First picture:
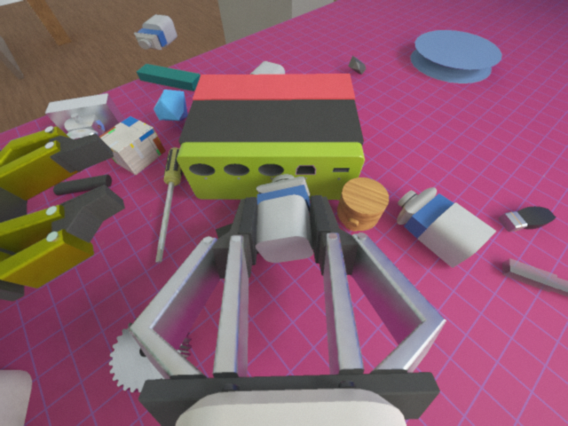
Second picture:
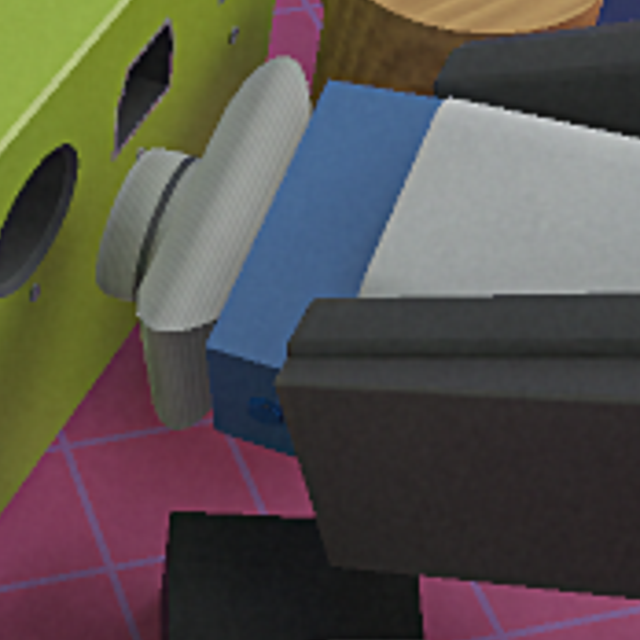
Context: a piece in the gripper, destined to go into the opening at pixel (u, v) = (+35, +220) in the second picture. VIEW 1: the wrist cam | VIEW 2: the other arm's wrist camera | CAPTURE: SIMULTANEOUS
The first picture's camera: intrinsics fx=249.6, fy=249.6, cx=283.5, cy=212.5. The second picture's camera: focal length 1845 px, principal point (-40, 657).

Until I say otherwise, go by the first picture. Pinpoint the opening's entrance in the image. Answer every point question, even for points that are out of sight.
(271, 169)
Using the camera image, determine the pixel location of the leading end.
(283, 179)
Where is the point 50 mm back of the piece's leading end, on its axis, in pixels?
(284, 235)
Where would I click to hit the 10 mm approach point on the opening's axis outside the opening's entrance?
(270, 179)
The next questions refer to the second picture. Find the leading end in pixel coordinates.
(126, 219)
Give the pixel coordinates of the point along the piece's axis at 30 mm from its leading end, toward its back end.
(395, 288)
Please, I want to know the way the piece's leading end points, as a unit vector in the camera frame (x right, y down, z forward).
[-0.89, -0.31, 0.32]
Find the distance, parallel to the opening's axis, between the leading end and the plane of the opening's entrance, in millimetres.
6 mm
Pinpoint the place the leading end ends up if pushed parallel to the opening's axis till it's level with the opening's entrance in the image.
(73, 201)
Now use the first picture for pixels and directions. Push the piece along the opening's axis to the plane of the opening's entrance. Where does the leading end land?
(283, 173)
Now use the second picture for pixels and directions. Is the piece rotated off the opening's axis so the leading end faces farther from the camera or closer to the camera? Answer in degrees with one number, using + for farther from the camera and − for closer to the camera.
1
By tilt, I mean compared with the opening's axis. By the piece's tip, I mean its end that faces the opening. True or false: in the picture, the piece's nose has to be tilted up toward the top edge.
True
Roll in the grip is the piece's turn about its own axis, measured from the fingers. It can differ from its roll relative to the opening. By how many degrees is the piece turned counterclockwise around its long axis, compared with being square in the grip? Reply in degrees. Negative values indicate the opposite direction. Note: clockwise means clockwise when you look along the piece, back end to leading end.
16
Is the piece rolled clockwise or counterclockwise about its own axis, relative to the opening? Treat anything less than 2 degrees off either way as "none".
counterclockwise
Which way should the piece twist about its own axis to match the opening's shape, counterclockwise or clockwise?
clockwise
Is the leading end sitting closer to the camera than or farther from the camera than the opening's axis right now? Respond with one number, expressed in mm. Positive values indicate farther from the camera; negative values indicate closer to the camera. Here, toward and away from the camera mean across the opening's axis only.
10
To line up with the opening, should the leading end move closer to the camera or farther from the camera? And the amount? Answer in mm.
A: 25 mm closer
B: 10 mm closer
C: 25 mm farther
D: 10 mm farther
B
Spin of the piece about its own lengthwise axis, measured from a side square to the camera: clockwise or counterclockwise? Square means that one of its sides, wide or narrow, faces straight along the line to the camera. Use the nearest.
clockwise
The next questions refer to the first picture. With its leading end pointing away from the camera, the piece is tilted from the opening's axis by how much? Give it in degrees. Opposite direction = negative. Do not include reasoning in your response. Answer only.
4
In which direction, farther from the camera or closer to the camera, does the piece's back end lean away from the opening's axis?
closer
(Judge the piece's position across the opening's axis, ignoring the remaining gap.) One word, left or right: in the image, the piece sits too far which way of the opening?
right
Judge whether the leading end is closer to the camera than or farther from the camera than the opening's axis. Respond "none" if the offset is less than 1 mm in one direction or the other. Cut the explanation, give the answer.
farther
